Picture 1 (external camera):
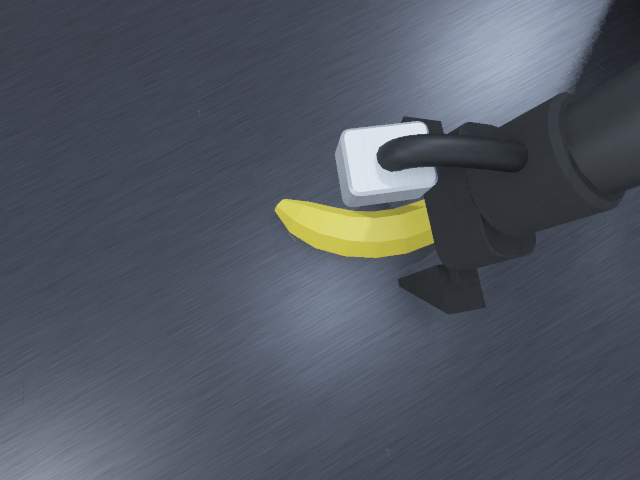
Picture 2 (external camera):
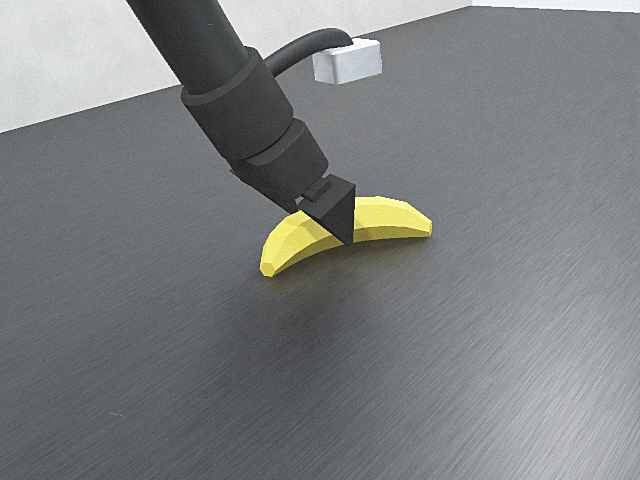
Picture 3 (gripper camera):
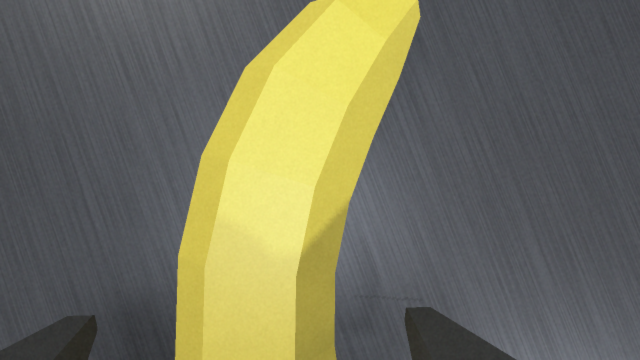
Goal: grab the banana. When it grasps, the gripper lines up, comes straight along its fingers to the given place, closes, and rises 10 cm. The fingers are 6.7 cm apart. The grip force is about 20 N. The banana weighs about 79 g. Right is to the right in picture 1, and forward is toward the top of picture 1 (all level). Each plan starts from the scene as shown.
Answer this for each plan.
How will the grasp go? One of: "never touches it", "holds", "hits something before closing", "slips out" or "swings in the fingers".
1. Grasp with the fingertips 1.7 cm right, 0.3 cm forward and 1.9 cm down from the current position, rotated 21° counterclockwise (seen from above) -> hits something before closing
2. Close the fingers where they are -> holds
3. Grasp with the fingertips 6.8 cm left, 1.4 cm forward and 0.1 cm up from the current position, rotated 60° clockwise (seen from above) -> slips out
